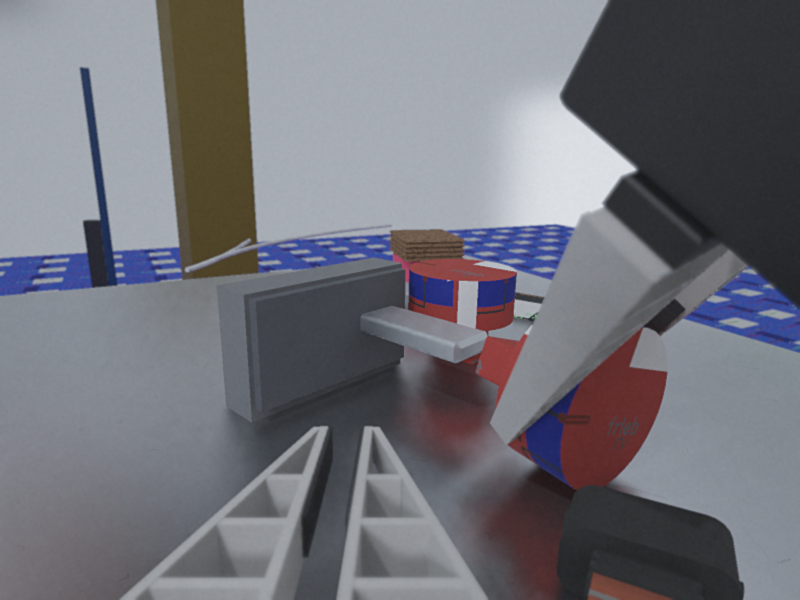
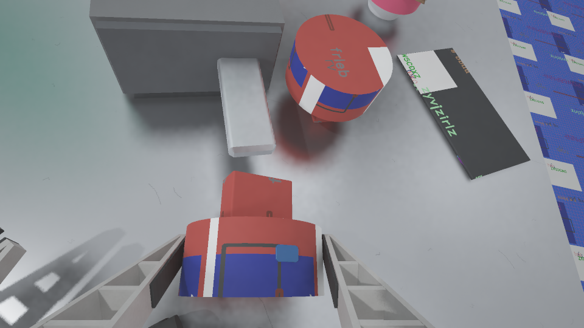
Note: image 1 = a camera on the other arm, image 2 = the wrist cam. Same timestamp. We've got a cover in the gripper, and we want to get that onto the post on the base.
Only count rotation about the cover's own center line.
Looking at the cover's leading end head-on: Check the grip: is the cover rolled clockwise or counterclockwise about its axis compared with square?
counterclockwise
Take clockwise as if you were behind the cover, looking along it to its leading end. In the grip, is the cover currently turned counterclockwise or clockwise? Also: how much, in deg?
29° clockwise
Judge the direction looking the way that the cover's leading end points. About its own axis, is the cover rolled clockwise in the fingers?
yes
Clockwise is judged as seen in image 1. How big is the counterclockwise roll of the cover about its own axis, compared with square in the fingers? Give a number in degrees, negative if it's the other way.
-29
